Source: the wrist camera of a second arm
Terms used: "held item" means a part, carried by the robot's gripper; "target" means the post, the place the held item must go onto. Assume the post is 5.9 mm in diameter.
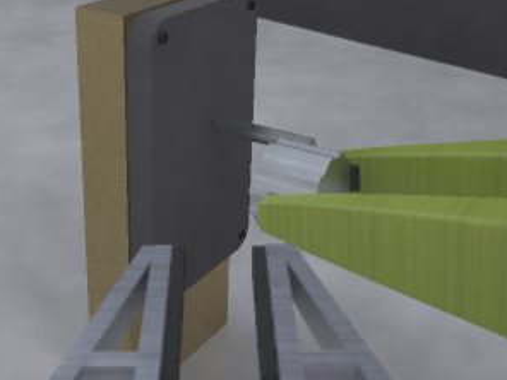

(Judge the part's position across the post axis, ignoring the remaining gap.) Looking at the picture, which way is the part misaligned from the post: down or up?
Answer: Down
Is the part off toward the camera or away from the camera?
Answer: toward the camera
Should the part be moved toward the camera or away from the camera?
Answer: away from the camera
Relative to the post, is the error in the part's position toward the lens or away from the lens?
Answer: Toward the lens
